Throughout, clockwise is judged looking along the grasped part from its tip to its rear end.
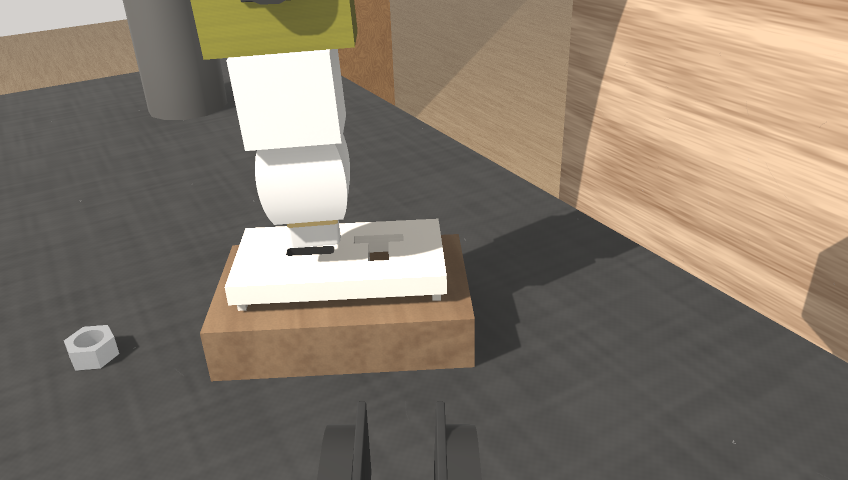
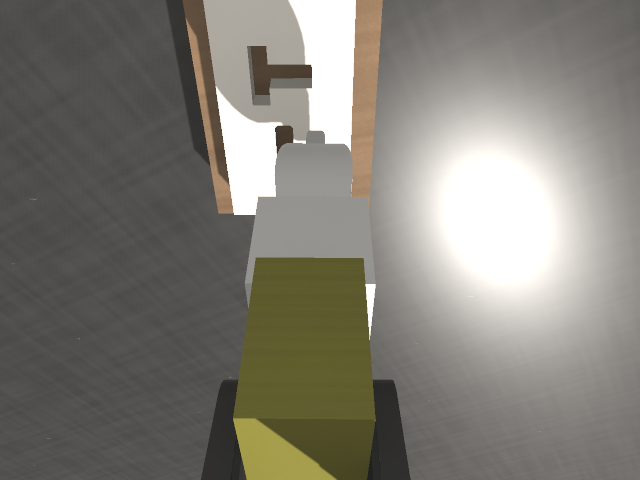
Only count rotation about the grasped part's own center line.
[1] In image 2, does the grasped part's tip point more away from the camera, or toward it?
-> Away
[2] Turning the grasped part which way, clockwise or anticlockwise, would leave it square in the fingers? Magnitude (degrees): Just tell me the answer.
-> 0°
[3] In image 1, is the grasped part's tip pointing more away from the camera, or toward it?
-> Away
